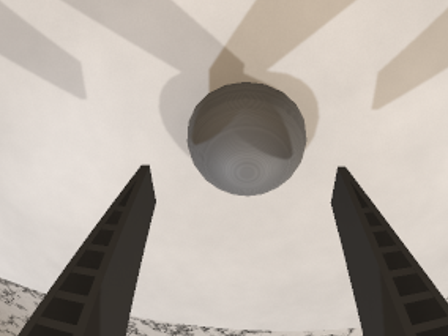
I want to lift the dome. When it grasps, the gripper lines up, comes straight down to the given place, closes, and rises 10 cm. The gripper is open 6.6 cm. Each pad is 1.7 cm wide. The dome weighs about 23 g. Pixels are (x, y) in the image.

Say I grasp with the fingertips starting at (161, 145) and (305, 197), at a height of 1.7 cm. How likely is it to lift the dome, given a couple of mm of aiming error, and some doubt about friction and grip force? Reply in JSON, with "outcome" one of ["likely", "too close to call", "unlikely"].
{"outcome": "unlikely"}
